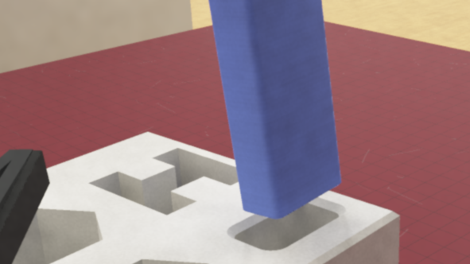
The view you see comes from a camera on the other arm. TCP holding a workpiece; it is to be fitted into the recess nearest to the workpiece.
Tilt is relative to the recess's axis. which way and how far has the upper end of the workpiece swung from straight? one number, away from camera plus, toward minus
+2°
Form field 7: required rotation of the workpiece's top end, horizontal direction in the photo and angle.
Right, 5°
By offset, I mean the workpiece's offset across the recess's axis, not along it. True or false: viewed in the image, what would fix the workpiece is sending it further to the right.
False
